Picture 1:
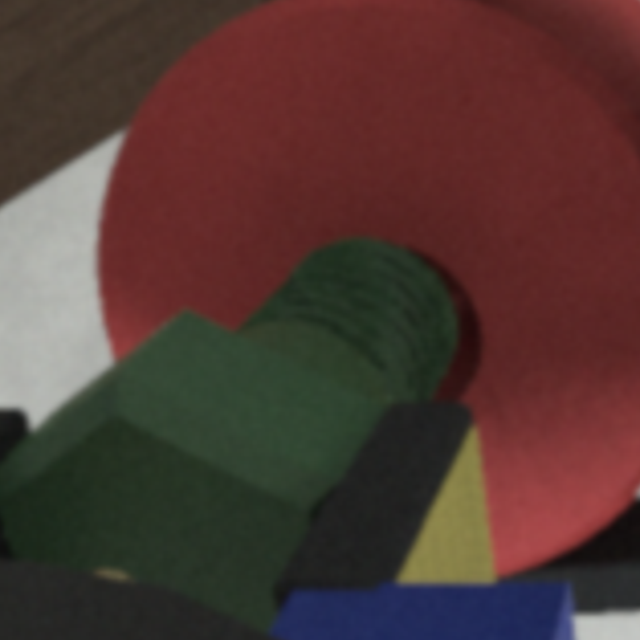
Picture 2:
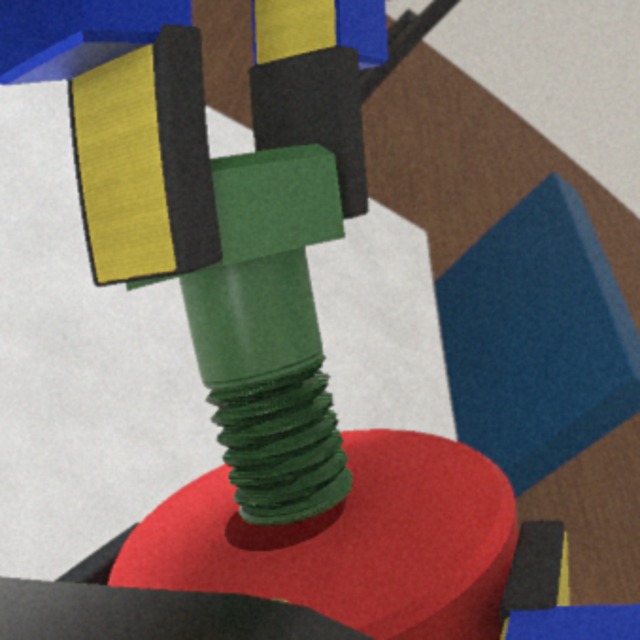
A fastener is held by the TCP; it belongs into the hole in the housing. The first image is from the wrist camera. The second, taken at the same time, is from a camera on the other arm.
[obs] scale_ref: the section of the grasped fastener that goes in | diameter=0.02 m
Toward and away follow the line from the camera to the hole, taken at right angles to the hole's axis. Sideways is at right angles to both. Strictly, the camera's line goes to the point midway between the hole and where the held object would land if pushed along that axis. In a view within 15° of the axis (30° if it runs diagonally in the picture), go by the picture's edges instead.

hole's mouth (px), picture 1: [388, 335]
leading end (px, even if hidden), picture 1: [372, 319]
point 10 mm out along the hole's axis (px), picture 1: [364, 371]
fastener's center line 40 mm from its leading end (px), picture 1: [226, 516]
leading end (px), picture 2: [296, 499]
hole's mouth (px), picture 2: [284, 515]
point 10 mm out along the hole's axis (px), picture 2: [268, 460]
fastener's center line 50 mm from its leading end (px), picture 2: [229, 182]
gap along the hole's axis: 2.6 mm
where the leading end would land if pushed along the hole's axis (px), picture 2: [300, 514]
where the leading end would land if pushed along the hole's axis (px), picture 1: [378, 311]

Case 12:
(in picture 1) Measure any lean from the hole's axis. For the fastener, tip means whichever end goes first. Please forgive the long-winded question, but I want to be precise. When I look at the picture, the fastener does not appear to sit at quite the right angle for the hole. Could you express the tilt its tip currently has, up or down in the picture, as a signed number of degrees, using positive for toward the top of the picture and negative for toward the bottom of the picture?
+3°

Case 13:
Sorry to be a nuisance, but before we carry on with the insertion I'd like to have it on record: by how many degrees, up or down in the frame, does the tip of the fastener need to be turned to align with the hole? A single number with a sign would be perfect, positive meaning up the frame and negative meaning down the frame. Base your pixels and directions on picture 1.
-3°

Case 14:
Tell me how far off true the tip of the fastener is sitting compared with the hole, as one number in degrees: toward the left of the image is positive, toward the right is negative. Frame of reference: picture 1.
-3°

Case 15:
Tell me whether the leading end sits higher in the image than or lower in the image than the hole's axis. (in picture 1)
higher

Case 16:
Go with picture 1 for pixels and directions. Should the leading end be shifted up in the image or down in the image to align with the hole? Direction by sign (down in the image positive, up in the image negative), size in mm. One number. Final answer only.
2.9

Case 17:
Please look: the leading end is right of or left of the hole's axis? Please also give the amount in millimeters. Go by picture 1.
left, 0.8 mm

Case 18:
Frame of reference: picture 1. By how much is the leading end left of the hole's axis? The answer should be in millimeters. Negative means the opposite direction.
0.8
